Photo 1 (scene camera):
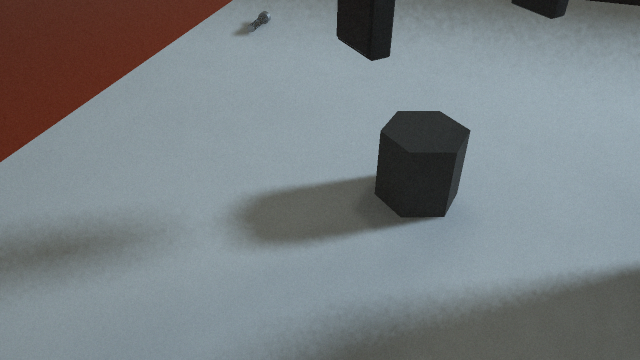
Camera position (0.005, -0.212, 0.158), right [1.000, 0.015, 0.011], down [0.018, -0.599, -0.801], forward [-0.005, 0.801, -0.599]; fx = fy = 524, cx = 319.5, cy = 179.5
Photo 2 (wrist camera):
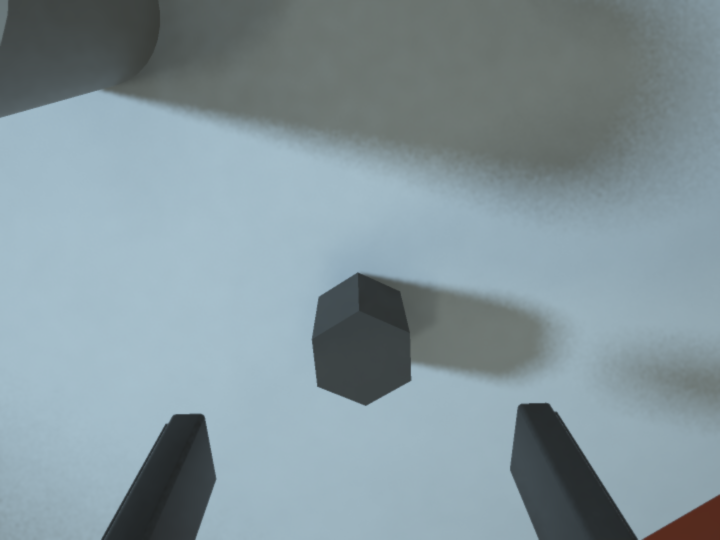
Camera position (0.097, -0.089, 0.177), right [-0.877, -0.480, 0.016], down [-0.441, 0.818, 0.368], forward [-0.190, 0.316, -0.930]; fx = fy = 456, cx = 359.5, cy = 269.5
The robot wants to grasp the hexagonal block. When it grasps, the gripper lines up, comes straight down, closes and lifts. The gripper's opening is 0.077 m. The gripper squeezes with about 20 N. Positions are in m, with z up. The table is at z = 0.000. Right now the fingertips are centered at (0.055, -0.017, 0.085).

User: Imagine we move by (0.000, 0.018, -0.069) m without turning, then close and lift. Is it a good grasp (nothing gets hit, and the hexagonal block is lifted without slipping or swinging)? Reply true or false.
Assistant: true
